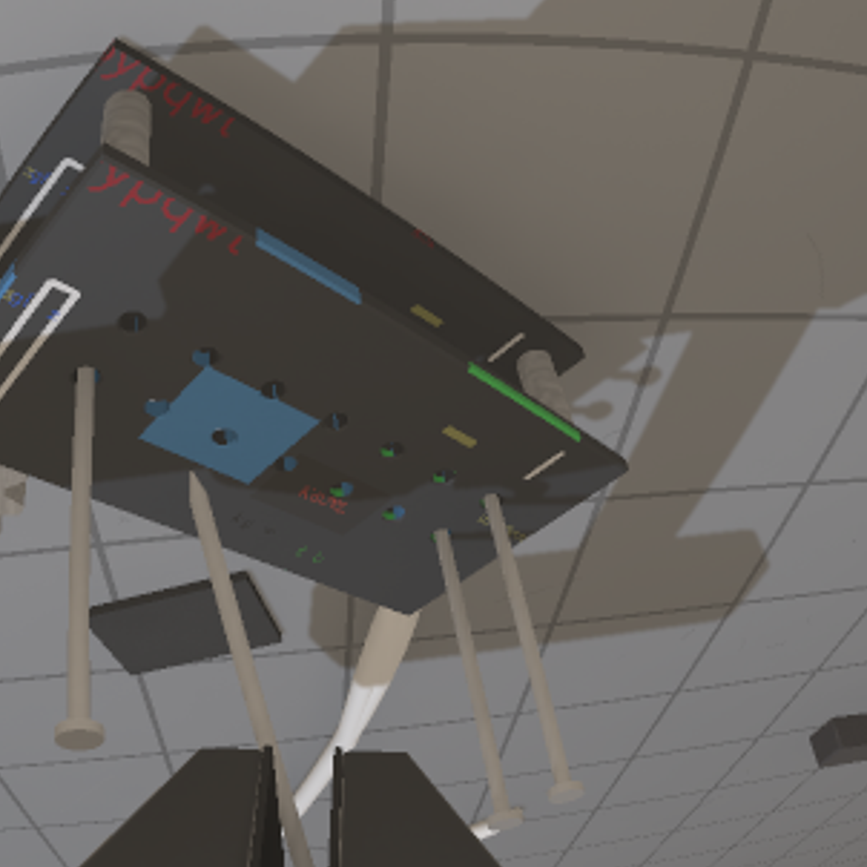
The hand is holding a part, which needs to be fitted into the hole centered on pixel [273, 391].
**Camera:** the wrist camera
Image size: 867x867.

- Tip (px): (191,471)
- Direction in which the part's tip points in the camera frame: [-0.29, -0.93, 0.22]
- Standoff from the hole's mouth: 9.7 mm
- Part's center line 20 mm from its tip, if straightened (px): (201,642)
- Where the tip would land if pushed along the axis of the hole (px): (188,402)
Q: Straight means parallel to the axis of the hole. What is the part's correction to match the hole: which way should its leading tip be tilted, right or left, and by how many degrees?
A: Right, 10.0 degrees
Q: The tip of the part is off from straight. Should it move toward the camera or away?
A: away
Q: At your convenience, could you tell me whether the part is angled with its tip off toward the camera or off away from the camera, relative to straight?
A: Toward
